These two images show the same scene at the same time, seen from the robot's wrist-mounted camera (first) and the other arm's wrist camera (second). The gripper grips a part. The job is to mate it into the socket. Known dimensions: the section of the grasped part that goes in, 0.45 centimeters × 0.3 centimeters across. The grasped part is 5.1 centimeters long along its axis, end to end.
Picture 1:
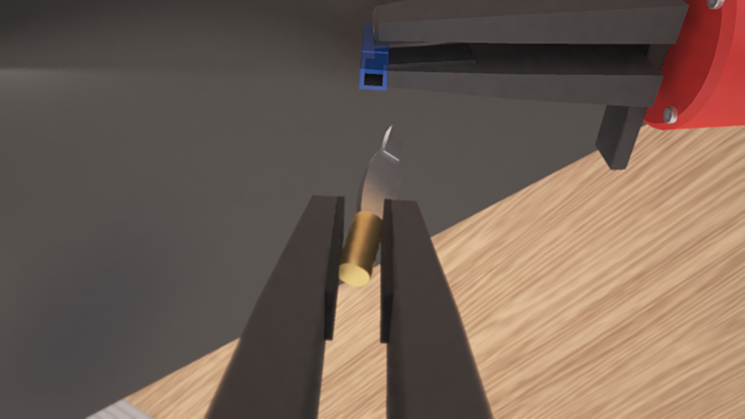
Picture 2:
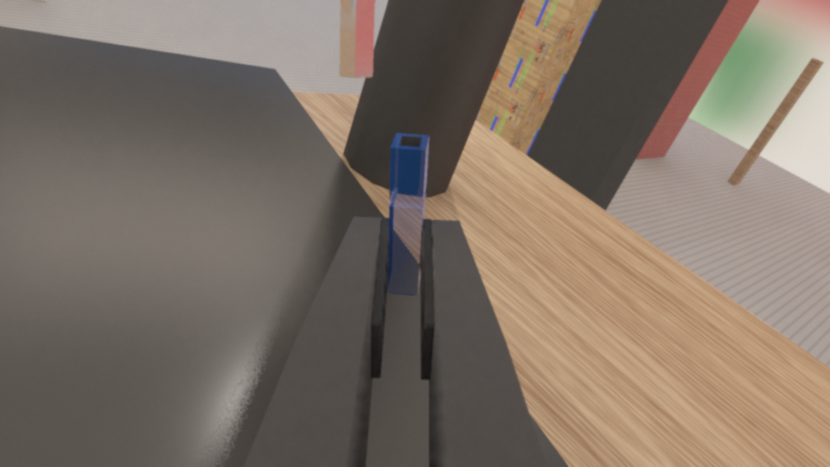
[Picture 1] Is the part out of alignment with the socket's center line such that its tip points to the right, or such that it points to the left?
Right
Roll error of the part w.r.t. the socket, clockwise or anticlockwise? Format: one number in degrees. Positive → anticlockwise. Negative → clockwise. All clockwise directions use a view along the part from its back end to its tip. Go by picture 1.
-28
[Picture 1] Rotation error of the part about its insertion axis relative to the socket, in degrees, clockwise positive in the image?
+28
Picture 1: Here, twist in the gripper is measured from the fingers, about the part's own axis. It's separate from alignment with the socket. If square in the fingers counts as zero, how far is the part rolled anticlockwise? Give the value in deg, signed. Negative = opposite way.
-28
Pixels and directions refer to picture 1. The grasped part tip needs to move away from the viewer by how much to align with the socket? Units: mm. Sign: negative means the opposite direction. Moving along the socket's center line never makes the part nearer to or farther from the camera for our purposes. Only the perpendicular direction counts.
-9
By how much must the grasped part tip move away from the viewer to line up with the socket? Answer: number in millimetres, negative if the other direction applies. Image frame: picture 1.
-9
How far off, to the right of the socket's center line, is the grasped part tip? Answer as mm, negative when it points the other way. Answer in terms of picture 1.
6
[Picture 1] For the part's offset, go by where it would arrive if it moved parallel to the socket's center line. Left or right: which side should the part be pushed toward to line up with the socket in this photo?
left
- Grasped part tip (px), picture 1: (396, 132)
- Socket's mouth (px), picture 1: (373, 79)
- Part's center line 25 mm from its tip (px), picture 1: (378, 191)
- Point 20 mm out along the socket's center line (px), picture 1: (371, 119)
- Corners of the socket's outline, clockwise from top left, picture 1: (364, 73), (383, 74), (382, 86), (363, 85)
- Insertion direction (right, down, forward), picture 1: [0.03, -0.66, 0.75]
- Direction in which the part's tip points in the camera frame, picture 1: [0.20, -0.65, 0.73]
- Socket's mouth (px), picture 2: (410, 141)
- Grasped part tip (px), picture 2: (356, 76)
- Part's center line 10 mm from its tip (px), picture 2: (357, 8)
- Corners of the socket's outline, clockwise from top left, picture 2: (402, 135), (422, 137), (419, 147), (398, 145)
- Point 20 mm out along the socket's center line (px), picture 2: (415, 22)
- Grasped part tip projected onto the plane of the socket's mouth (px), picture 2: (356, 151)
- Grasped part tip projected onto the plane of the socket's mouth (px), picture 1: (396, 108)
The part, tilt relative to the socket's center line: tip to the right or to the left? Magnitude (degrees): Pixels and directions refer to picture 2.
1 degree left
